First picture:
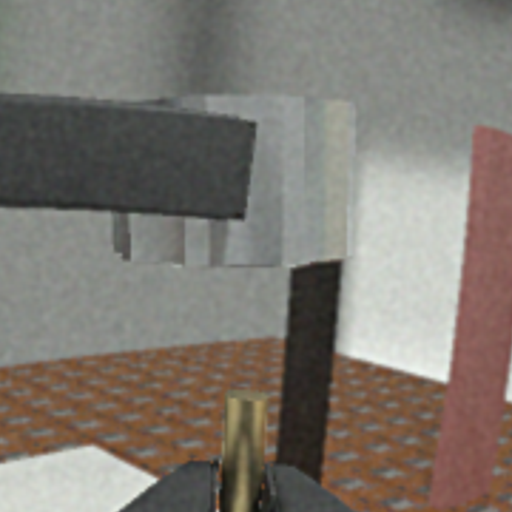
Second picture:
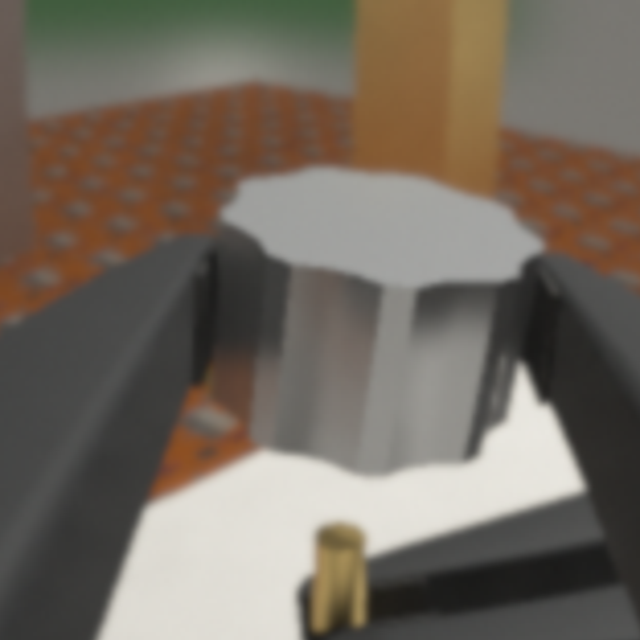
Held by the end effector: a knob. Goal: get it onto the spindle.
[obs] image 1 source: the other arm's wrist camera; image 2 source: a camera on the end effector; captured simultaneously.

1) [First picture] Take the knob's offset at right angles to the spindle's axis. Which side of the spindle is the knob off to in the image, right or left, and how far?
Left, 3 mm

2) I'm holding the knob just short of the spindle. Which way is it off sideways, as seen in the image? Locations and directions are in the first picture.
Left.

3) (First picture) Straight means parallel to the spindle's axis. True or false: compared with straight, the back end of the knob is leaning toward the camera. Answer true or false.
true

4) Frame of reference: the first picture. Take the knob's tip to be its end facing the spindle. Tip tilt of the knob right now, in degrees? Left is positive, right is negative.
-4°

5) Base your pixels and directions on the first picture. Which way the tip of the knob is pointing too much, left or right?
It points too much to the right.

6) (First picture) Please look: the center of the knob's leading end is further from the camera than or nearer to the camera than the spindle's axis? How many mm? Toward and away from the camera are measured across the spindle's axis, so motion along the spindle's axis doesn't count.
Nearer, 1 mm

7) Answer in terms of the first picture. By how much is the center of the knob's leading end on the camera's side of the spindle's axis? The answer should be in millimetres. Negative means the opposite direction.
1

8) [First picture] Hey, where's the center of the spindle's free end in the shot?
(247, 395)

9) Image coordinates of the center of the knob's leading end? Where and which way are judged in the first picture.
(233, 250)

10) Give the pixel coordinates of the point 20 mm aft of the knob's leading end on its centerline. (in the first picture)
(231, 112)

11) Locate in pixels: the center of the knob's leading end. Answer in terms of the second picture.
(358, 394)

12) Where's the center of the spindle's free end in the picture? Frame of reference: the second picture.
(340, 536)

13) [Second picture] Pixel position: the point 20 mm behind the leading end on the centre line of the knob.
(381, 231)

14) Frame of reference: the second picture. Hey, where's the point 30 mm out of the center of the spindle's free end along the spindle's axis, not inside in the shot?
(345, 315)

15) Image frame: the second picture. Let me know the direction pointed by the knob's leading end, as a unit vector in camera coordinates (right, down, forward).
[-0.12, 0.91, 0.40]

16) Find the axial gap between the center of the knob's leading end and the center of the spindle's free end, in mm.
22 mm

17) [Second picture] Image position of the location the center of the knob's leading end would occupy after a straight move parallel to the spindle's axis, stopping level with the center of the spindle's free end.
(353, 550)

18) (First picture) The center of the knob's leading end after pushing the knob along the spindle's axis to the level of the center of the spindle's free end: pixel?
(225, 395)

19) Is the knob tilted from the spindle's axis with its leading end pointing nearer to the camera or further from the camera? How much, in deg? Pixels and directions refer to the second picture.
Further, 3°

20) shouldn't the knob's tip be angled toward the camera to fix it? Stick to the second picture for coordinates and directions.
yes

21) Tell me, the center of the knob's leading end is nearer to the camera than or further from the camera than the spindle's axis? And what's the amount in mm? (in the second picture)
Nearer, 3 mm
